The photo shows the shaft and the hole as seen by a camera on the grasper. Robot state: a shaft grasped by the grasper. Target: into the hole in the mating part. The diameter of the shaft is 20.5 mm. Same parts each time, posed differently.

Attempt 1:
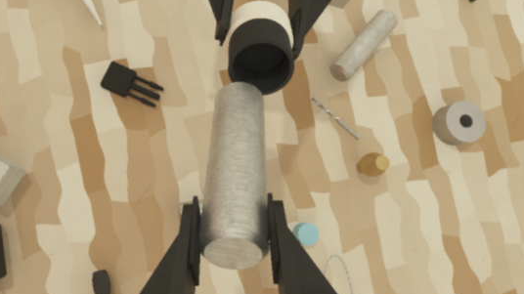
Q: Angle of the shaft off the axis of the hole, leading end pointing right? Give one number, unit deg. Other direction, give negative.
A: 2

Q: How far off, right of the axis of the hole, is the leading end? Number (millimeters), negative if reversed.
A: -9.5

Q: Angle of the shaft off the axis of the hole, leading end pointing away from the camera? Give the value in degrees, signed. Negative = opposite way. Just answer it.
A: 1
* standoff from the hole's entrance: 7.7 mm

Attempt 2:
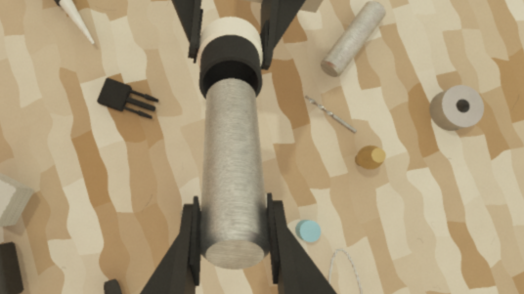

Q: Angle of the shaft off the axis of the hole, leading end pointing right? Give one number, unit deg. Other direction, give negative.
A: 0

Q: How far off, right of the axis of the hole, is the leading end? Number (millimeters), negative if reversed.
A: 0.0

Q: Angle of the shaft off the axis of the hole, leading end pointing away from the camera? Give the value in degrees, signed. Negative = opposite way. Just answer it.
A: 0
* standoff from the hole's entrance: 8.4 mm

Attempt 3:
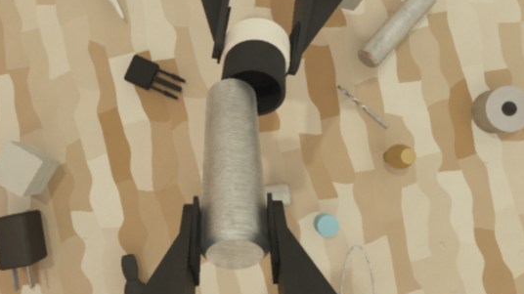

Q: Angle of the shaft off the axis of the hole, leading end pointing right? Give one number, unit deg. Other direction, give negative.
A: -6

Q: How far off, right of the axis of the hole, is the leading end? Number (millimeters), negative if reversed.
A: -8.6

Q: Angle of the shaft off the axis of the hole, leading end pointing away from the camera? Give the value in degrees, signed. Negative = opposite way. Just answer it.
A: 6
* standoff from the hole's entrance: 1.4 mm

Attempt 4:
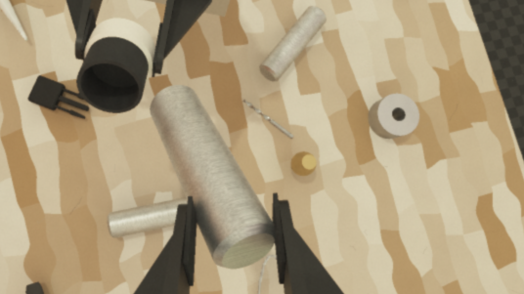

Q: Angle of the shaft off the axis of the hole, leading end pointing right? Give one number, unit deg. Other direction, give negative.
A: -21

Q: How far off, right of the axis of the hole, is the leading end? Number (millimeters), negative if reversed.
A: 26.2

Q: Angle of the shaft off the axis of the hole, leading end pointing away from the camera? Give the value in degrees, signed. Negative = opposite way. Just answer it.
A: 8
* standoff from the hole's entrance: 6.1 mm

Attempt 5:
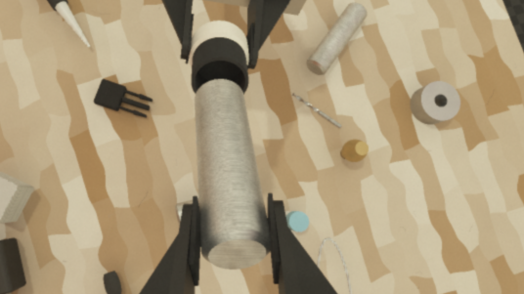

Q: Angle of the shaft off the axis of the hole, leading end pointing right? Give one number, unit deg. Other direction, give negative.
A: -3

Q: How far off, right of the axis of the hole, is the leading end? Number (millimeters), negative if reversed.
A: -0.6

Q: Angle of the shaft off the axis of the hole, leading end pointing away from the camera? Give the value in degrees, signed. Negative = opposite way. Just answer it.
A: 0
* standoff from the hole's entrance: 22.5 mm

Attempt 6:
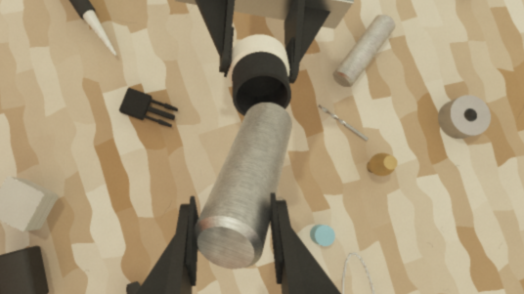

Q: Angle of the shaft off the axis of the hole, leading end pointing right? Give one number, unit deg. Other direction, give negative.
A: 13

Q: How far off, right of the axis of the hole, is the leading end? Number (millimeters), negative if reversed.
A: 1.7

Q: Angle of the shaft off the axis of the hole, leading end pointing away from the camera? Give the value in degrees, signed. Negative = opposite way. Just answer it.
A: 13
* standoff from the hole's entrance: 19.1 mm
